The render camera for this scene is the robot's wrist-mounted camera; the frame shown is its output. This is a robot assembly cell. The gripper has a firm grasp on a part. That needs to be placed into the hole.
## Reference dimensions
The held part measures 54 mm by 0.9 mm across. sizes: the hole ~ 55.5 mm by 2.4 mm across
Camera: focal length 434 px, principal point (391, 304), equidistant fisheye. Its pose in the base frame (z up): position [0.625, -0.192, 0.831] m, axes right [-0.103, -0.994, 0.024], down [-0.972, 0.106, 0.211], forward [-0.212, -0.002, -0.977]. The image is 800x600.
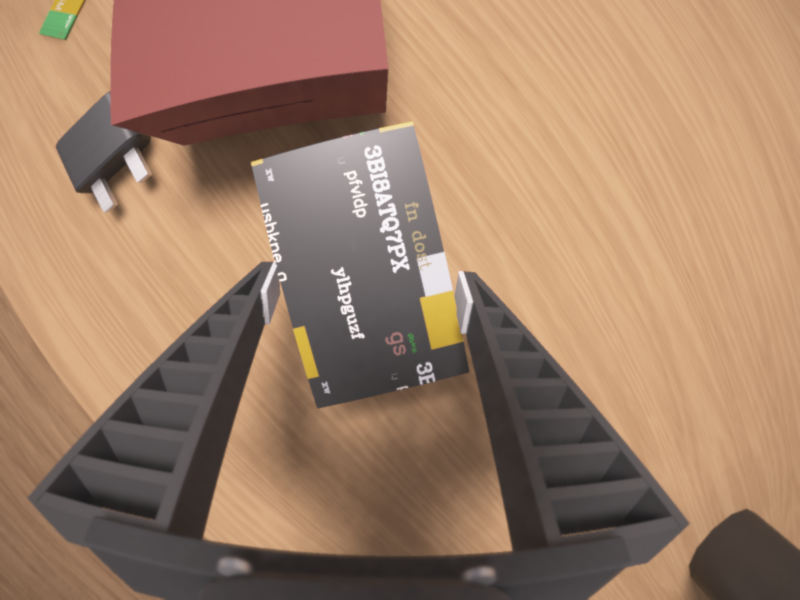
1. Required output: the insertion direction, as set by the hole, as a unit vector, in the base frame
[1.00, 0.00, 0.00]
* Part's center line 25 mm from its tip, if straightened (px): (339, 215)
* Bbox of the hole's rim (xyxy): [160, 99, 313, 132]
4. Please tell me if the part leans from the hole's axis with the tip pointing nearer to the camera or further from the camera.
Further
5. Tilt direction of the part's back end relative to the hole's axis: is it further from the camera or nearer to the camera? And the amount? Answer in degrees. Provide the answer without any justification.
4.0 degrees nearer
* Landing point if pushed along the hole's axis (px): (326, 97)
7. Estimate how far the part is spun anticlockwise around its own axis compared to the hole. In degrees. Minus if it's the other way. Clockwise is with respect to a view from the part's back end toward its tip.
-1.7
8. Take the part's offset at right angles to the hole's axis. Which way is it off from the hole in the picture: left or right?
Right
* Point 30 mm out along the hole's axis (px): (241, 200)
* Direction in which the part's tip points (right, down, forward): [-0.23, -0.96, -0.17]
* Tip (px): (330, 139)
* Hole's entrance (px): (233, 115)
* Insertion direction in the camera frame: [-0.10, -0.97, -0.21]
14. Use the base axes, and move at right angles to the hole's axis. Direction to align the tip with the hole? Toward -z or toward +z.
-z
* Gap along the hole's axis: 14 mm
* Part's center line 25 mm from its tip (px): (348, 214)
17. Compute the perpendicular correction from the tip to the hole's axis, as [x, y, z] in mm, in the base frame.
[0.0, 32.5, -1.6]
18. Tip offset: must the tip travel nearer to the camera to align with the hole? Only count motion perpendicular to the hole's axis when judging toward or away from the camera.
No
